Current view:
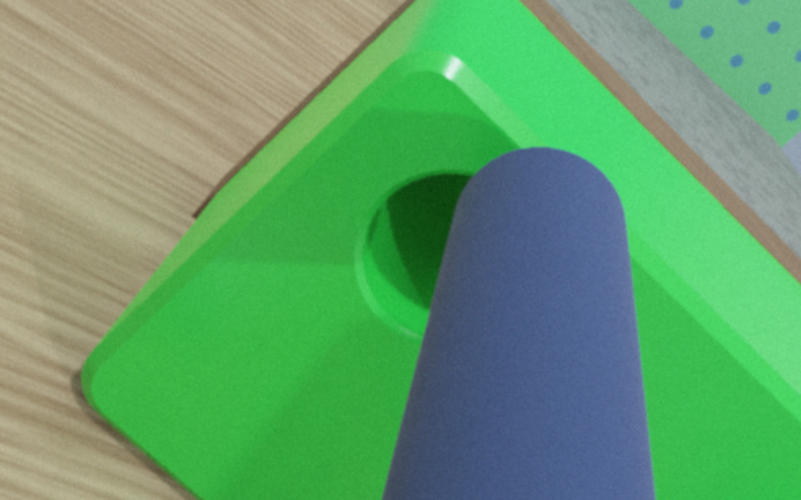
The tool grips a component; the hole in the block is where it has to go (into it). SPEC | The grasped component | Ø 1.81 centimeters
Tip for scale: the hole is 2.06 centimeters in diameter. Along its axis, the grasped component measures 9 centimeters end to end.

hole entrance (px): (451, 261)
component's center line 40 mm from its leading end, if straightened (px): (524, 438)
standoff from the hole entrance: 9.5 mm
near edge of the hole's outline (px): (464, 177)
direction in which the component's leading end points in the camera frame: [0.00, -0.23, 0.97]
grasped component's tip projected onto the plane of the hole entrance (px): (542, 196)
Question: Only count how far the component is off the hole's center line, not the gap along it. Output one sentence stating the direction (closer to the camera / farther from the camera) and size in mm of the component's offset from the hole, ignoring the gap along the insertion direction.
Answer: The component is 9.5 mm closer to the camera.
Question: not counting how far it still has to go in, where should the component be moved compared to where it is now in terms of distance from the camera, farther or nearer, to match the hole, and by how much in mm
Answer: farther, 9.5 mm
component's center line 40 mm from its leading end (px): (524, 438)
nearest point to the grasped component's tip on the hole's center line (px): (443, 298)
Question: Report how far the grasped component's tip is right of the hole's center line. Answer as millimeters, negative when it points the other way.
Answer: +8.9
